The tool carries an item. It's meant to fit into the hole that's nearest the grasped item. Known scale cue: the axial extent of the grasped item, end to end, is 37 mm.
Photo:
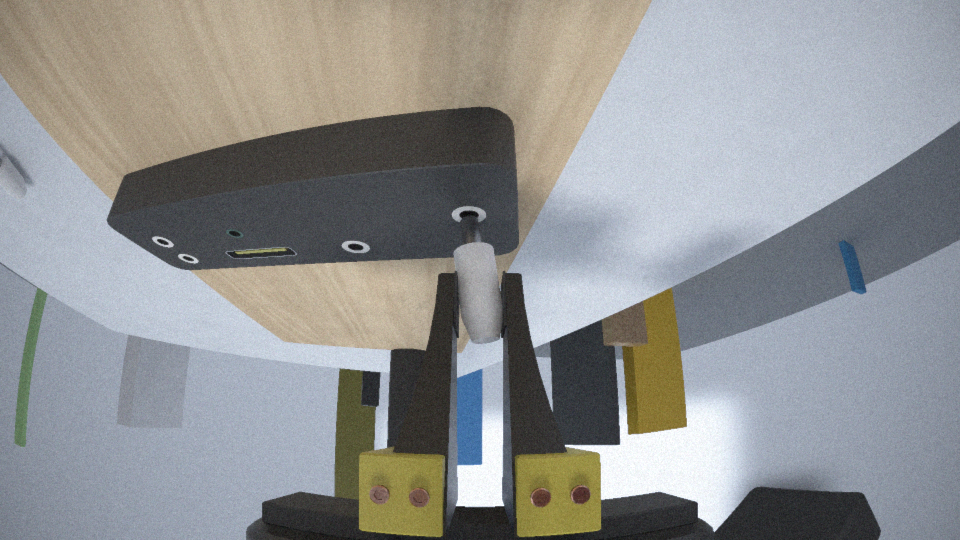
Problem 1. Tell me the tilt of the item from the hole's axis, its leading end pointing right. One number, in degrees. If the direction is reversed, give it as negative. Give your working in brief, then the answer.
Leading end at (468, 218)
30 mm back along its center line: (482, 314)
If it were straight, that would be at (467, 315)
The difference has a component of 14.6 px right
At about 3.7 px/mm, that's 14.6 / 3.7 = 3.9 mm
Its back end leans asin(3.9 / 30) = 7° that way, so its leading end points left
Answer: -7

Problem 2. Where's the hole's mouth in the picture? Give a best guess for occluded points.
(469, 215)

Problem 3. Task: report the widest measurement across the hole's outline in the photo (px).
20 px

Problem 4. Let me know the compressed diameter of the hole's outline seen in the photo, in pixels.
10 px

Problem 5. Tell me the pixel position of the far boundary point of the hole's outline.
(468, 219)

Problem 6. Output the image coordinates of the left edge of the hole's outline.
(459, 214)

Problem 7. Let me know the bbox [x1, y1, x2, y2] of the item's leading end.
[462, 215, 475, 221]

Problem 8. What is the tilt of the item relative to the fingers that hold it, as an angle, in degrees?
8°

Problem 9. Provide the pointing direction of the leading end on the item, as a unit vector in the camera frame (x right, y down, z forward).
[-0.13, -0.92, 0.38]

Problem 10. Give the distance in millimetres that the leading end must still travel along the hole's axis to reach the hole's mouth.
1.2 mm

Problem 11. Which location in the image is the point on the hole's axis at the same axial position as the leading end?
(468, 218)
